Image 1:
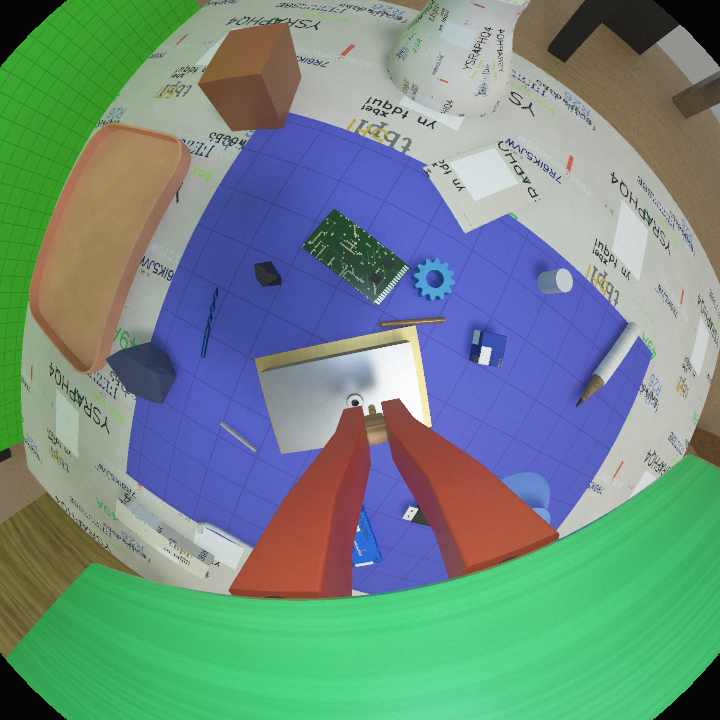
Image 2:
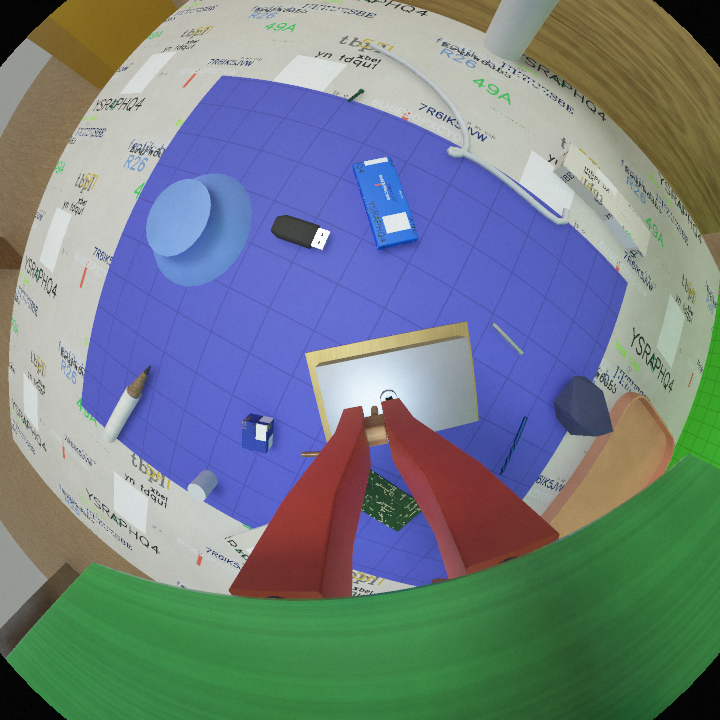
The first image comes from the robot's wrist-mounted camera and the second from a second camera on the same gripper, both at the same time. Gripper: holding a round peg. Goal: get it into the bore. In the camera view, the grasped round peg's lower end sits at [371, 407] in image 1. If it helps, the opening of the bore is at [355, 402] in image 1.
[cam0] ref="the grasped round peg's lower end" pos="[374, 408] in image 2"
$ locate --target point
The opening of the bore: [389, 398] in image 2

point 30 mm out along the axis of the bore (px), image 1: [354, 419]
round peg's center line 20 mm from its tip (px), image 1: [374, 419]
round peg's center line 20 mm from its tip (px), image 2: [375, 420]
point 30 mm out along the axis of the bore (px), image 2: [394, 414]
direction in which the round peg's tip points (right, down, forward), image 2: [0.02, -0.15, 0.99]
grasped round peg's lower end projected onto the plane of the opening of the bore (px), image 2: [373, 401]
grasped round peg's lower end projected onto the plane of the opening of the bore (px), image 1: [370, 400]

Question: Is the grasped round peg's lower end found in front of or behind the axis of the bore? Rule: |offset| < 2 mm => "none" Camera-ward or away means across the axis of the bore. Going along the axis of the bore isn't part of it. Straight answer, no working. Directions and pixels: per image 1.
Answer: none
